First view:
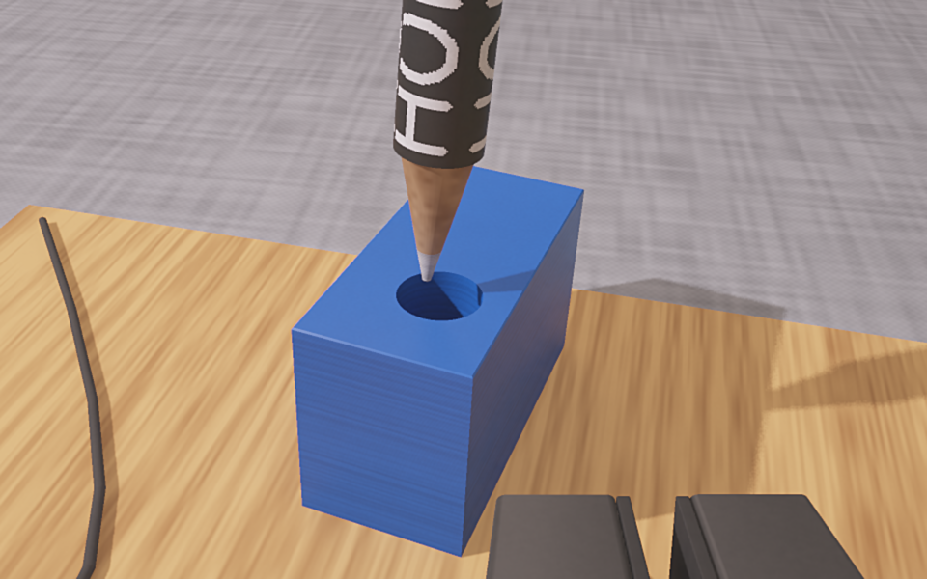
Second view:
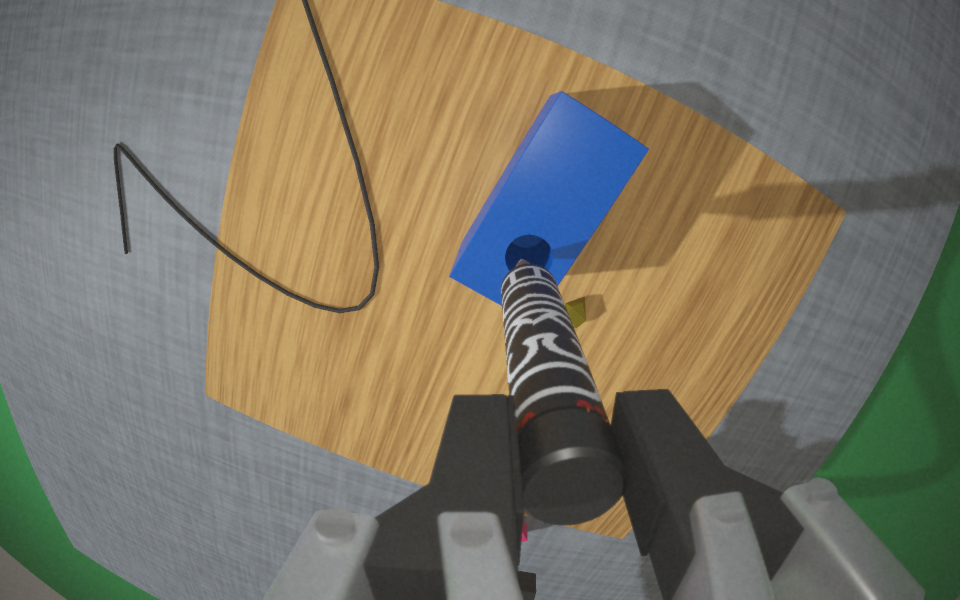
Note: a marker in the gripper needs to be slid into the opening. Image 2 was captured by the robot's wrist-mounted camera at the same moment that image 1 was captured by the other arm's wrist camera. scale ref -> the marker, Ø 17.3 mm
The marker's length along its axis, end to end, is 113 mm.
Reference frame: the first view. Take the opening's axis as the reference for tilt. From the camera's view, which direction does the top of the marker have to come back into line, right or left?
Left

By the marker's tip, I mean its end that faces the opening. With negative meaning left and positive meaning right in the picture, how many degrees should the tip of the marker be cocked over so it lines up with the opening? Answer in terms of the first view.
3.0°

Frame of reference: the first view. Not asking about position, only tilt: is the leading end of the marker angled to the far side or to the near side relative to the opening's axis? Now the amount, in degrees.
1.4° to the near side
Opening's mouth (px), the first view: (439, 295)
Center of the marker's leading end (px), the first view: (426, 278)
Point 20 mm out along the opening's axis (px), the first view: (443, 211)
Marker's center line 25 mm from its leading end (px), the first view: (436, 168)
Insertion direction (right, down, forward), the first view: [-0.05, 0.83, 0.56]
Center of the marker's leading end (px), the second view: (521, 261)
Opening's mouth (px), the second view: (529, 257)
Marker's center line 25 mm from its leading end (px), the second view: (527, 285)
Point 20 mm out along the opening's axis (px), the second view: (531, 276)
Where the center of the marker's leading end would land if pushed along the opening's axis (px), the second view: (521, 257)
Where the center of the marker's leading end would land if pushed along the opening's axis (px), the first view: (426, 295)

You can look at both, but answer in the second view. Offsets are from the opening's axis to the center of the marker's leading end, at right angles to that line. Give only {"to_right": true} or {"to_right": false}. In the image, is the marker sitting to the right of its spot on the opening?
{"to_right": false}

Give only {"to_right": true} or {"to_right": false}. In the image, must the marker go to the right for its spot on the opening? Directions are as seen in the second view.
{"to_right": true}

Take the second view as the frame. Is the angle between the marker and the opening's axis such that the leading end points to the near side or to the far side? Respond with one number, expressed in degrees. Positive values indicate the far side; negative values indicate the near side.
0.5

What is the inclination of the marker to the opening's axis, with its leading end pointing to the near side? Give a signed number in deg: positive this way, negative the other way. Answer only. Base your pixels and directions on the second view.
-0.5
